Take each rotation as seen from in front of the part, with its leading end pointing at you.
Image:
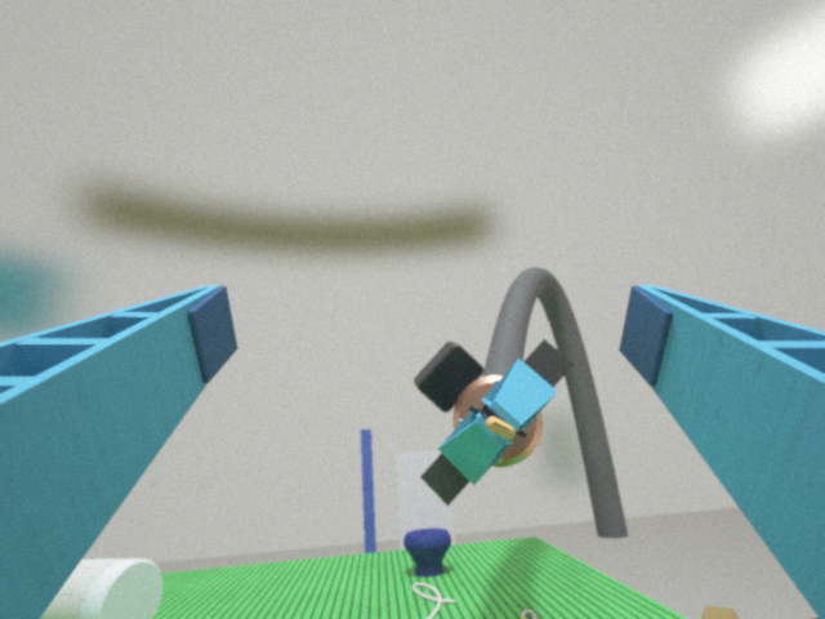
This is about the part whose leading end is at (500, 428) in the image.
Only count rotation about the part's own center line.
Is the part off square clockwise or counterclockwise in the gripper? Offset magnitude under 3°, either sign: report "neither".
Counterclockwise
